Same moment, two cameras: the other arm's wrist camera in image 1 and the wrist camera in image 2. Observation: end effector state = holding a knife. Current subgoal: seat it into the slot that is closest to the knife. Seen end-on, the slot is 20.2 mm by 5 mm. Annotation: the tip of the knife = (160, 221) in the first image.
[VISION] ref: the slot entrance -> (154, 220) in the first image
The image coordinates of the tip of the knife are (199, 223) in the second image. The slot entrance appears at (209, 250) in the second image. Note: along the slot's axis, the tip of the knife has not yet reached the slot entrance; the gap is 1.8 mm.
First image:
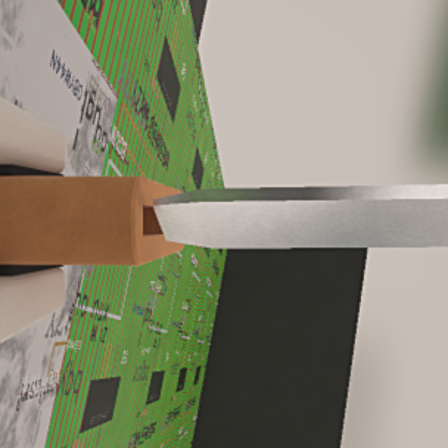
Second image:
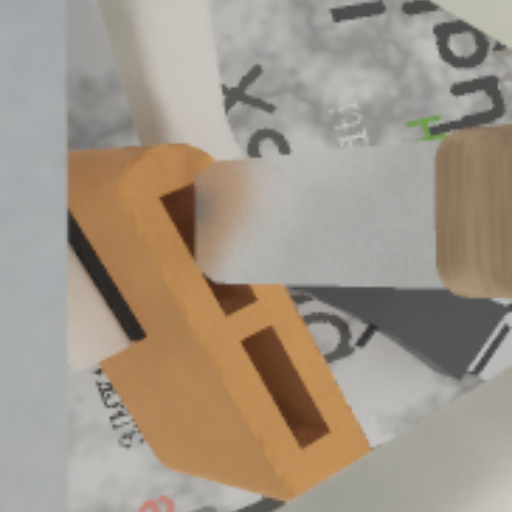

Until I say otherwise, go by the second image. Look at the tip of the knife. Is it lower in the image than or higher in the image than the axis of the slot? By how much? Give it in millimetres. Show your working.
Tip at (199, 223), slot at (209, 250)
Gap along the axis ≈ 1.8 mm
Pushed straight in, it lands at (194, 222)
Its miss has a component of 27.2 px toward the top of the picture
Scale that way ≈ 6.68 px/mm
Offset = 27.2 / 6.68 = 4.1 mm
Final answer: Higher, 4.1 mm
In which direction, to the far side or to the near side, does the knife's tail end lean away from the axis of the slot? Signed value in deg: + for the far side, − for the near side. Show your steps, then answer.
If it were straight, the knife would be seen about 21° from end-on
It's seen about 22° from end-on
Its tail end leans 22 - 21 = 1° to the far side, so its tip points to the near side
Final answer: 1
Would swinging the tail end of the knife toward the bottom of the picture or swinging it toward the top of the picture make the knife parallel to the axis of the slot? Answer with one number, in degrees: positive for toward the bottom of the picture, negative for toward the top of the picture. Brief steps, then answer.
Tip at (199, 223)
50 mm back along its center line: (377, 216)
If it were straight, that would be at (375, 224)
The difference has a component of 8.2 px toward the top of the picture
At about 7.97 px/mm, that's 8.2 / 7.97 = 1.0 mm
Its tail end leans asin(1.0 / 50) = 1° that way, so its tip points toward the bottom of the picture
Final answer: 1
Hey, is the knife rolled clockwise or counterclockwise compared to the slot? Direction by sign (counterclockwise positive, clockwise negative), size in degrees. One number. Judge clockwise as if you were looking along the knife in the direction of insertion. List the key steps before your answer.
Across its tip, its midline runs from (199, 178) to (200, 267)
Matched to the slot, that would run from (177, 182) to (222, 262)
So it's rolled about 26° clockwise
Final answer: -26
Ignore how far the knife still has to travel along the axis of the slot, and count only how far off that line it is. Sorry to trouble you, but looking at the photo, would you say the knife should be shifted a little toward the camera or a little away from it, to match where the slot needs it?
away
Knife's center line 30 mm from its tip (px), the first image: (346, 219)
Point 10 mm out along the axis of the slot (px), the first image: (212, 221)
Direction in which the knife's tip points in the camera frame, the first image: [-0.99, 0.01, 0.12]
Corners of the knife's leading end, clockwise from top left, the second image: (194, 178), (203, 178), (204, 267), (196, 267)
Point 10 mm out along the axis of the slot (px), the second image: (240, 251)
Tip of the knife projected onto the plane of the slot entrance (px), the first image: (149, 221)
